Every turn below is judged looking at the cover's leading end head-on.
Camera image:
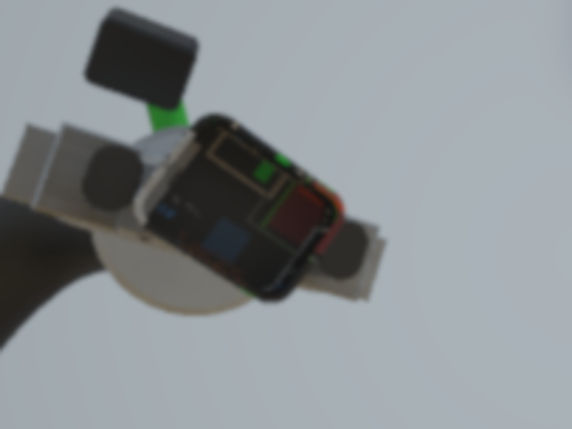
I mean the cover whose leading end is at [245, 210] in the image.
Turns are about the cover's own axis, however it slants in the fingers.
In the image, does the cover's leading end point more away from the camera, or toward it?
toward

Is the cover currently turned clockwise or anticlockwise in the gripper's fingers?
clockwise

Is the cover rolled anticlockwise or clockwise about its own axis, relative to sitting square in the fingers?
clockwise
